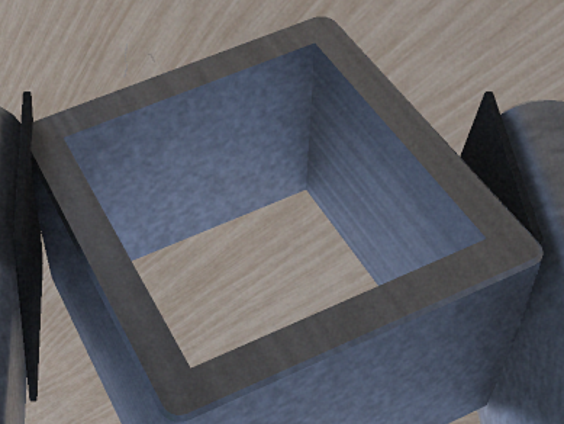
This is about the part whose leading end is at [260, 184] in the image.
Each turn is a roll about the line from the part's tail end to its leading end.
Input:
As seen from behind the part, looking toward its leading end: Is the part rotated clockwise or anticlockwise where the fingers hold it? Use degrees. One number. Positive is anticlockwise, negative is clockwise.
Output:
-23
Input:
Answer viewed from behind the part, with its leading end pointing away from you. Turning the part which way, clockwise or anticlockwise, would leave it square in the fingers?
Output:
anticlockwise
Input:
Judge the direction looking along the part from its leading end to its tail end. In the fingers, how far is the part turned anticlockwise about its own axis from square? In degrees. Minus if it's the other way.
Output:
23
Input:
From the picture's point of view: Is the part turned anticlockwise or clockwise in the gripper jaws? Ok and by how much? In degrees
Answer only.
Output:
23° anticlockwise
